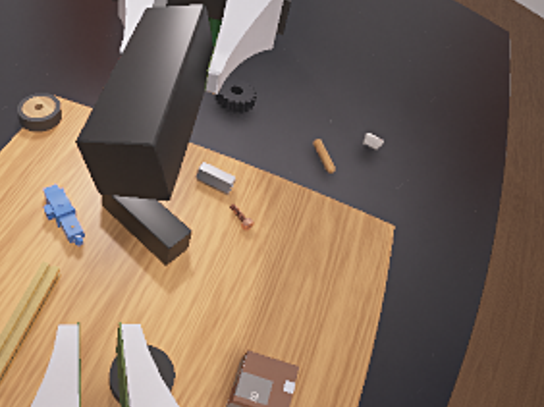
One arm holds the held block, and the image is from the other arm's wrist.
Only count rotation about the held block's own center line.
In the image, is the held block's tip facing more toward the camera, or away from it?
Toward
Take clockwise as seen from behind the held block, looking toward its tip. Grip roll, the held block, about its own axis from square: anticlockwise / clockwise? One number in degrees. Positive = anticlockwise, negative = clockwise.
-15
